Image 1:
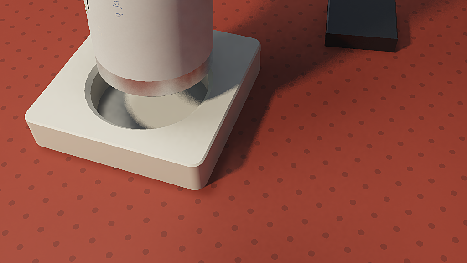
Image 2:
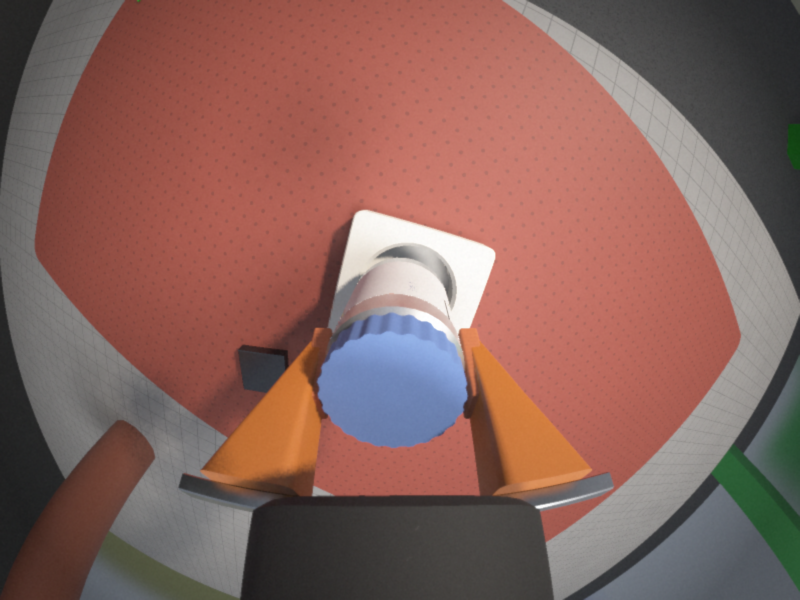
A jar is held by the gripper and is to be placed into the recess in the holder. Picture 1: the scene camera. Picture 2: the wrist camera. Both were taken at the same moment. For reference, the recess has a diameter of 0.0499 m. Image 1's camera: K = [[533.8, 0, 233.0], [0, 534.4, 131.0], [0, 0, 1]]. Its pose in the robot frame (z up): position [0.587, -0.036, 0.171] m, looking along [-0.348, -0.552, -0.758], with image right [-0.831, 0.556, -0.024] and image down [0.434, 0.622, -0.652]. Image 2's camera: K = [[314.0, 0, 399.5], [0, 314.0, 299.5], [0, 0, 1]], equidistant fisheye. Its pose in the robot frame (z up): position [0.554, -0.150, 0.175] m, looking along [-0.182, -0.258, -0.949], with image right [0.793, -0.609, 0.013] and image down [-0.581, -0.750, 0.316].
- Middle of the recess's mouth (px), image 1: (149, 81)
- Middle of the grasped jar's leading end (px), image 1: (155, 61)
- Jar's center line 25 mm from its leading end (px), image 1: (150, 9)
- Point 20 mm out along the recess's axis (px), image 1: (141, 44)
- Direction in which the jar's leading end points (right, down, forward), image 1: [-0.03, 0.69, 0.72]
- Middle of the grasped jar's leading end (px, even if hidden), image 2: (400, 301)
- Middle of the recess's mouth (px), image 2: (407, 292)
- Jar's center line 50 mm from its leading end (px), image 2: (395, 354)
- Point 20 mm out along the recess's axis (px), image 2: (408, 305)
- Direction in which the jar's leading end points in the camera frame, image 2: [0.03, -0.37, 0.93]
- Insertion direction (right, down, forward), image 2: [-0.01, -0.32, 0.95]
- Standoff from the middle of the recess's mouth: 10 mm
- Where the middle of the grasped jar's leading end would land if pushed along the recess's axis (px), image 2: (399, 295)
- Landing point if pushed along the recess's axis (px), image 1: (158, 78)
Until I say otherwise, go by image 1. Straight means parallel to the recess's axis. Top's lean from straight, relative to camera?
2.5° away from the camera.
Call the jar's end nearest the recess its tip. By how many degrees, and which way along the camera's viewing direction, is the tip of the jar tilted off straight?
2.5° toward the camera
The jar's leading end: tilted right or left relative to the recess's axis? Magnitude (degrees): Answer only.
Left, 3.5°
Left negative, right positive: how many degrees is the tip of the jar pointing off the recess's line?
-3.5°
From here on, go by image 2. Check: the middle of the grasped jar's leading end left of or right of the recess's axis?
Left
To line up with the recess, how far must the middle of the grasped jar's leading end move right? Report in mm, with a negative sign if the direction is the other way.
4
